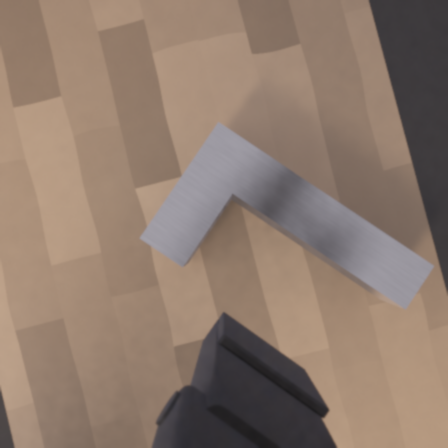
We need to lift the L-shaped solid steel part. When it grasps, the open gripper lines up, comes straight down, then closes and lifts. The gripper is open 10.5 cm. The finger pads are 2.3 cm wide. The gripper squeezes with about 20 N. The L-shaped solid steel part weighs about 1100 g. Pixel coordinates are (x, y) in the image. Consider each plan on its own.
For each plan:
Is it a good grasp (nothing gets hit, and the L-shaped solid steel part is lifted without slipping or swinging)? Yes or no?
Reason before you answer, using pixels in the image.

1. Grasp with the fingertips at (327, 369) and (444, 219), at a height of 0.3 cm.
Way in: clear.
The fingers overlap it by 3.1 cm from their tips.
Width at the pads: 2.4 cm
Once gripped, the pads press on it head-on.
Weight: about 1100 g
Center of mass: (275, 217), 7.3 cm horizontally from the middle of where it's gripped
That's more twist than the pads can resist.
Answer: No

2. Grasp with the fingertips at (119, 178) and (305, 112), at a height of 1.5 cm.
Way in: clear.
The fingers overlap it by 1.9 cm from their tips.
They meet a corner or a slope.
That's too steep for friction to hold.
Answer: No

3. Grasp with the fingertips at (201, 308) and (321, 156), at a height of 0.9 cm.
Way in: clear.
The fingers overlap it by 2.5 cm from their tips.
Width at the pads: 2.4 cm
Once gripped, the pads press on it head-on.
Weight: about 1100 g
Center of mass: (275, 217), 0.8 cm horizontally from the middle of where it's gripped
The pads can hold that.
Answer: Yes

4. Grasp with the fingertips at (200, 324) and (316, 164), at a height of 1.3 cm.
Way in: clear.
The fingers overlap it by 2.1 cm from their tips.
Width at the pads: 2.5 cm
Once gripped, the pads press on it head-on.
Weight: about 1100 g
Center of mass: (275, 217), 0.8 cm horizontally from the middle of where it's gripped
The pads can hold that.
Answer: Yes

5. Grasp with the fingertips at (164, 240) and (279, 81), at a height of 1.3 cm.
Way in: a finger hits the L-shaped solid steel part at (144, 231).
Answer: No

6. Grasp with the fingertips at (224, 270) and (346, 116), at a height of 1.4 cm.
Way in: clear.
The fingers overlap it by 2.1 cm from their tips.
Width at the pads: 2.5 cm
Once gripped, the pads press on it head-on.
Weight: about 1100 g
Center of mass: (275, 217), 0.8 cm horizontally from the middle of where it's gripped
The pads can hold that.
Answer: Yes
